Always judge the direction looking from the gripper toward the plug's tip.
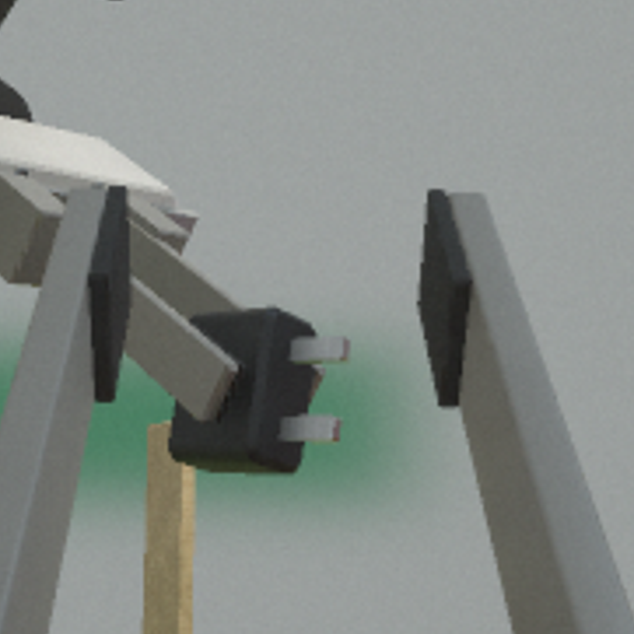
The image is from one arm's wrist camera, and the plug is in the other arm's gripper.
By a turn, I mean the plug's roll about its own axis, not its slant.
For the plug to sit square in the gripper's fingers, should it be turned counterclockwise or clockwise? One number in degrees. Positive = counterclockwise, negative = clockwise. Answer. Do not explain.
-13
